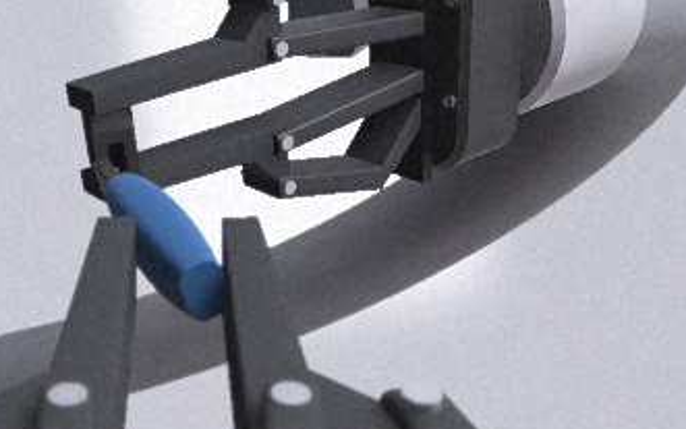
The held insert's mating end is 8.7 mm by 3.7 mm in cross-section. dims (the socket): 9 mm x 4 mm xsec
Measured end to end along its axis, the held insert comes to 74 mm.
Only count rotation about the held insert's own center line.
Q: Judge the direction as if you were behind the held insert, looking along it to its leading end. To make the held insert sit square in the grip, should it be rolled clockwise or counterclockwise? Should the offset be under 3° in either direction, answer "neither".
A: Clockwise
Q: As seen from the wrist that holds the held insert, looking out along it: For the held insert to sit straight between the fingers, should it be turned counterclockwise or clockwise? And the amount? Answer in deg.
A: Clockwise, 19°
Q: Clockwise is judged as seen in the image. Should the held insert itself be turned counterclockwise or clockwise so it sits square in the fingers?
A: Clockwise
